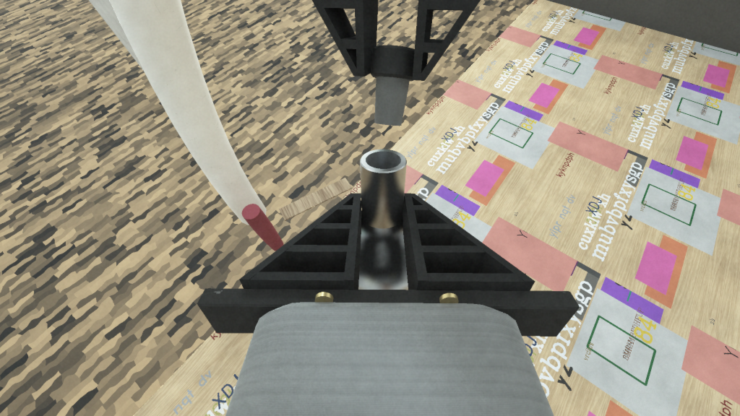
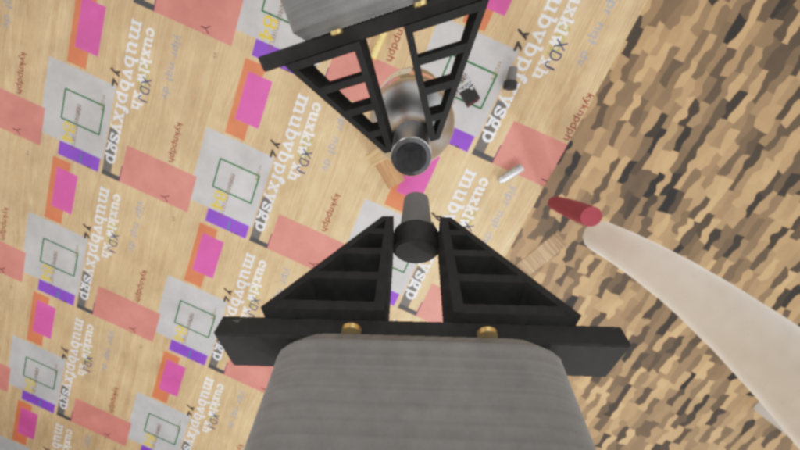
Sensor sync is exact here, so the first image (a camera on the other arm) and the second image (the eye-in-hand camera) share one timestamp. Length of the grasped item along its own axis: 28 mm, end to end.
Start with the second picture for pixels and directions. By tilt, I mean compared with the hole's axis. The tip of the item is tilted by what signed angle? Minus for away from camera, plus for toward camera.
+19°
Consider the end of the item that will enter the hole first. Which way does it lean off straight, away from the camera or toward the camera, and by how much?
Toward the camera, 19°
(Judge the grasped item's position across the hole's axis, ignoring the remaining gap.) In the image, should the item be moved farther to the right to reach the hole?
No
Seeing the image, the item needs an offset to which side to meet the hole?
The left
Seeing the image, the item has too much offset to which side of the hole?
The right
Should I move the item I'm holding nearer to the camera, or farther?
I should move it nearer.
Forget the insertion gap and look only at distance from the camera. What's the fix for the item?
Move it toward the camera.
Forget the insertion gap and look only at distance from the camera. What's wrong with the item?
Too far from the camera.
